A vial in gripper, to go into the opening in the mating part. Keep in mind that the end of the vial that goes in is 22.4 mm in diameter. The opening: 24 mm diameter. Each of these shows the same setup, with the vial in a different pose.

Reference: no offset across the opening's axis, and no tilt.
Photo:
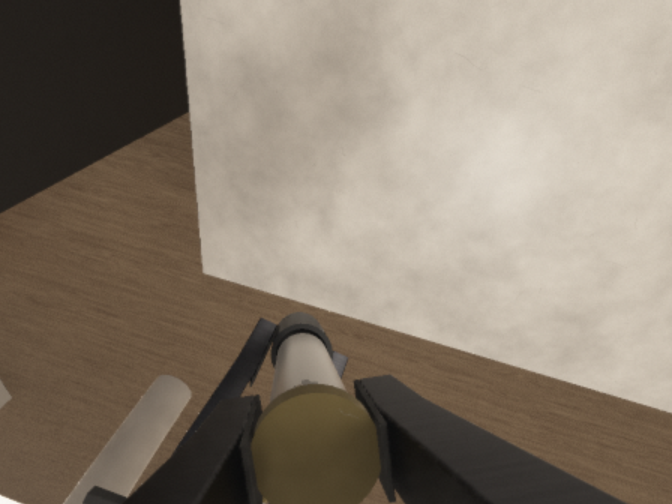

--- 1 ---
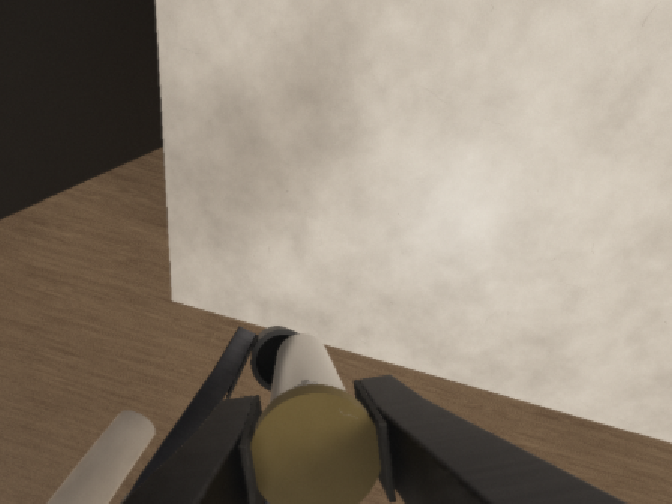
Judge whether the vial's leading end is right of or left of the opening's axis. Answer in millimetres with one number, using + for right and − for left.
8.2
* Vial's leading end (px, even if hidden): x=302, y=357
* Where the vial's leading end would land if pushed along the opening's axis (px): x=302, y=357
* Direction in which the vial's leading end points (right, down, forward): [-0.07, -0.12, 0.99]

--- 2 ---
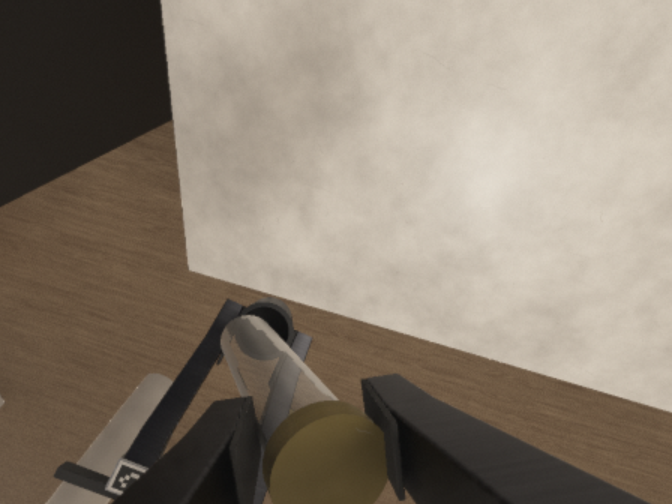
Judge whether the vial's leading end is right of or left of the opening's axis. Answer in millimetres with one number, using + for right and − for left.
-6.0
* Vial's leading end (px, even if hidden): x=247, y=340
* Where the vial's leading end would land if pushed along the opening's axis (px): x=251, y=333
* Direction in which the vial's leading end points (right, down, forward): [-0.33, -0.24, 0.91]

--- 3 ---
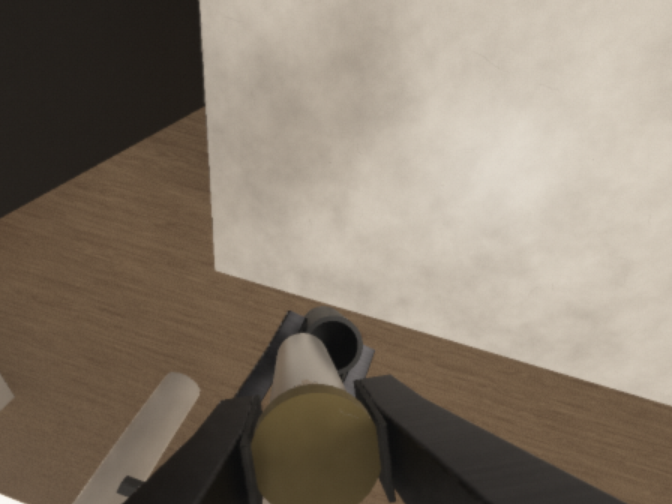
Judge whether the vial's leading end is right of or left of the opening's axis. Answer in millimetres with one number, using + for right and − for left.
-14.6
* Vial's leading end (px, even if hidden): x=302, y=357
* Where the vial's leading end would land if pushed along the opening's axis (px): x=301, y=353
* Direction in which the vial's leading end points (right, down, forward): [-0.07, -0.12, 0.99]

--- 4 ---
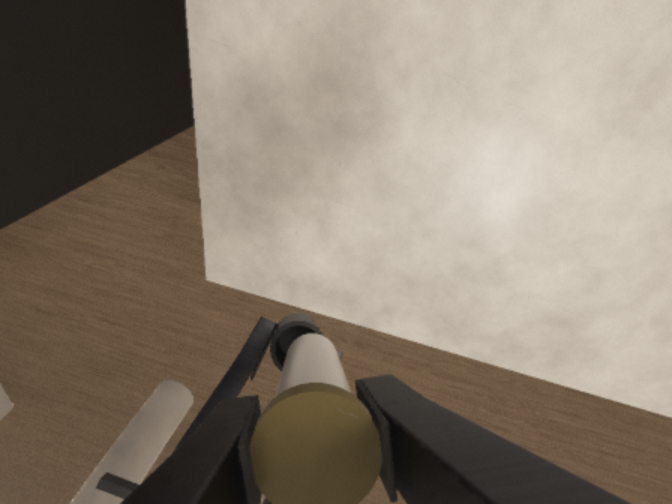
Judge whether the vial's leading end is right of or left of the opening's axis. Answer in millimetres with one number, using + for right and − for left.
5.5
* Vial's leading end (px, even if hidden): x=312, y=358
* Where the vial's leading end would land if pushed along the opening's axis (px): x=309, y=349
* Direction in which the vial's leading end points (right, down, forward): [-0.03, -0.12, 0.99]
